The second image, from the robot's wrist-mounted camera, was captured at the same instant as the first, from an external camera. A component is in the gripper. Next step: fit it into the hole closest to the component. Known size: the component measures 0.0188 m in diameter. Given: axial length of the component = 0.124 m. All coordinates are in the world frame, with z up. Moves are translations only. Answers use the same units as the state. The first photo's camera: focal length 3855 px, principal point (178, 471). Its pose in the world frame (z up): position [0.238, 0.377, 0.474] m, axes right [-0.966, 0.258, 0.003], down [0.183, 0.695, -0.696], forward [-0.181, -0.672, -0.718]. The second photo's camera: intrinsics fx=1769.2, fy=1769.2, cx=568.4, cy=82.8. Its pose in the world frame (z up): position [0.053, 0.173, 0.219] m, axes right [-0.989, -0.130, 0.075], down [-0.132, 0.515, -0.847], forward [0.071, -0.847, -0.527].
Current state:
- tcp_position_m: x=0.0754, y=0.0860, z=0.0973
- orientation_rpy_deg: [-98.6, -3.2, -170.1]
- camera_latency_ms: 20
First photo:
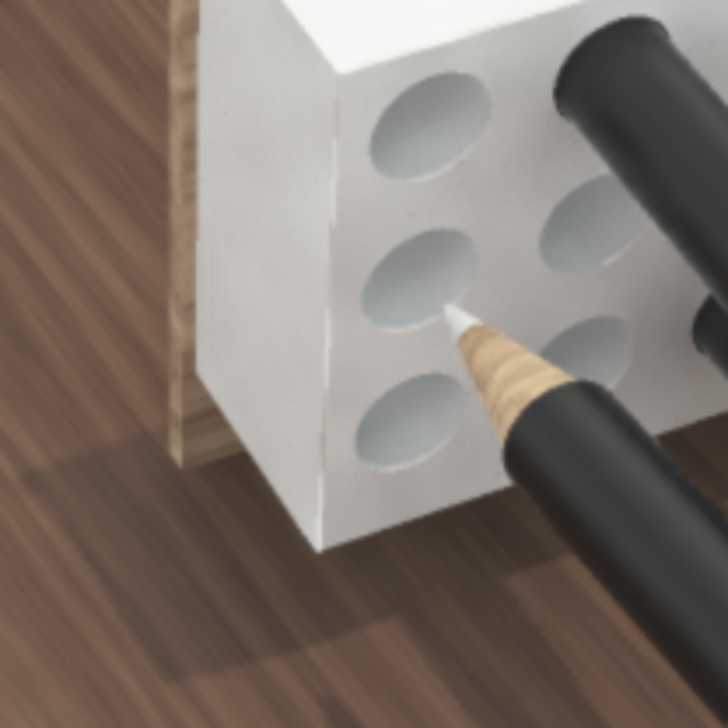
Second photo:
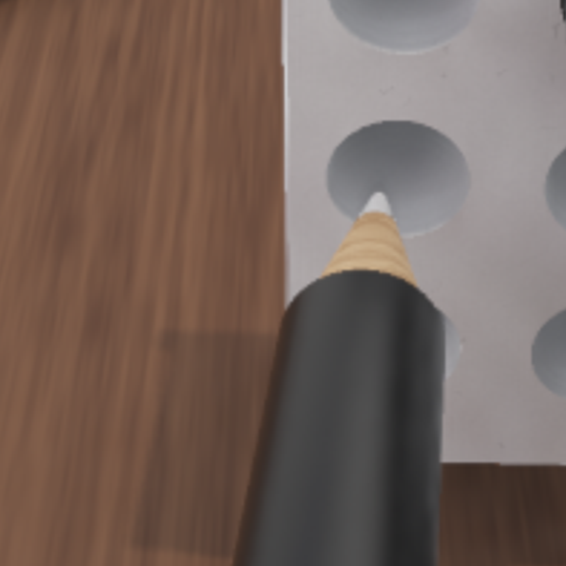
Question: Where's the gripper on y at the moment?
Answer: 0.0860 m
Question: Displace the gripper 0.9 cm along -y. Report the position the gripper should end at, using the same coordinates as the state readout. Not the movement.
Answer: x=0.0754, y=0.0770, z=0.0973
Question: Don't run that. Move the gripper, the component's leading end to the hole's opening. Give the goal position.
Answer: x=0.0754, y=0.0737, z=0.0919
